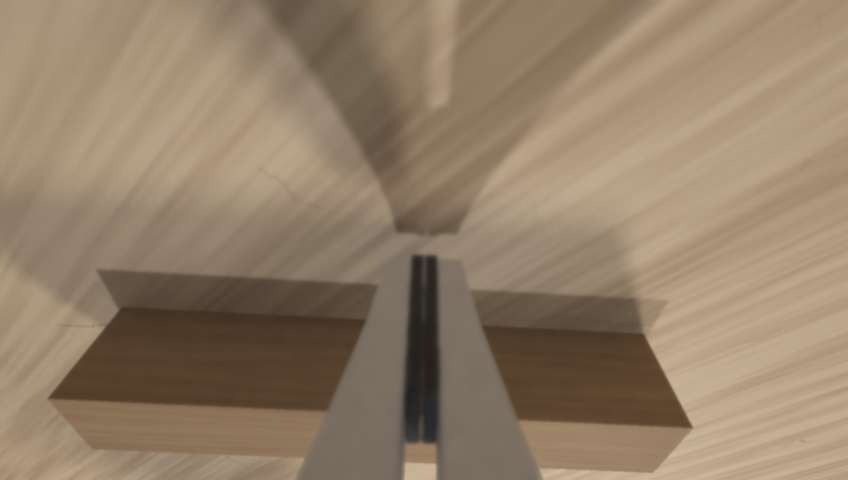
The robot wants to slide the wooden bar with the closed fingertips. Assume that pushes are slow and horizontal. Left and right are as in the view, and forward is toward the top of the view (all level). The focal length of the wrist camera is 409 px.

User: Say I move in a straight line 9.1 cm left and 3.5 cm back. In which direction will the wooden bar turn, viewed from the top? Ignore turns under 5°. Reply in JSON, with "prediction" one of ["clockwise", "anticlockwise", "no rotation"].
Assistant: {"prediction": "anticlockwise"}

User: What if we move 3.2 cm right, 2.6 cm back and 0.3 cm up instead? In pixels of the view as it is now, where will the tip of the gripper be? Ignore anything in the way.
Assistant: [558, 373]

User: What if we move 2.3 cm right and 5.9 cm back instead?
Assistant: [502, 431]

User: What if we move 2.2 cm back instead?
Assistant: [424, 349]
